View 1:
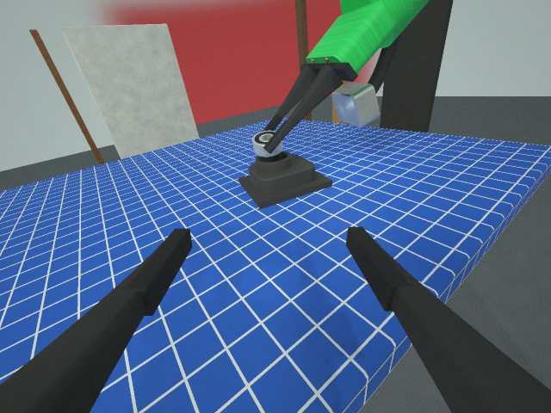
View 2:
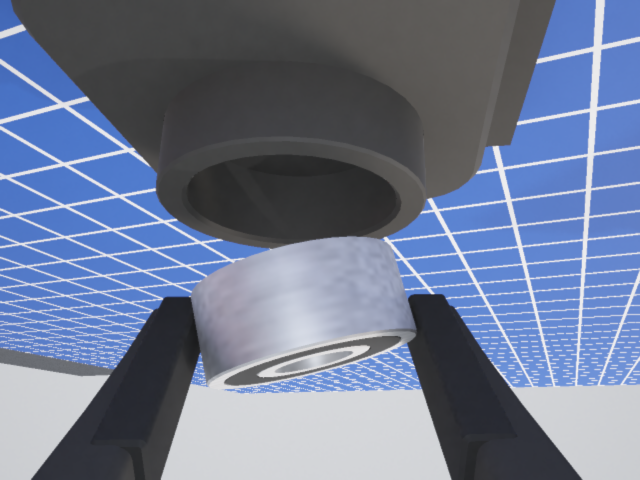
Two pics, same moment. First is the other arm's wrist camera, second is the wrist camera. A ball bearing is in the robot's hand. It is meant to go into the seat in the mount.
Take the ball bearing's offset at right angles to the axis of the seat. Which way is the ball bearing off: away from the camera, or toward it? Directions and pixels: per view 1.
toward
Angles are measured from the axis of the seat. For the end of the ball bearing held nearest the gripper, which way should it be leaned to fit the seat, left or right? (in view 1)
left
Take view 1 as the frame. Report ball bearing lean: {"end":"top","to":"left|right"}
{"end":"top","to":"right"}
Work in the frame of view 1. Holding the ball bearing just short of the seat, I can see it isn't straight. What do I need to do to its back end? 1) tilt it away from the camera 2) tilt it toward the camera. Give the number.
1
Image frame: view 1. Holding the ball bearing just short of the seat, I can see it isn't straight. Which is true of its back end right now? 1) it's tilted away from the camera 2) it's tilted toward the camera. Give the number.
2
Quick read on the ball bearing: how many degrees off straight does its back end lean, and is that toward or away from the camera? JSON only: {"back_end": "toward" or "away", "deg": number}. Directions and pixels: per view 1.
{"back_end": "toward", "deg": 14.7}
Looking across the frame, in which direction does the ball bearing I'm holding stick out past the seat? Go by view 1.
To the left.
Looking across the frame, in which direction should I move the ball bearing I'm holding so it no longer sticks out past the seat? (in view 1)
To the right.
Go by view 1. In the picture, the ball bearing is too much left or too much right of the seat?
Too much left
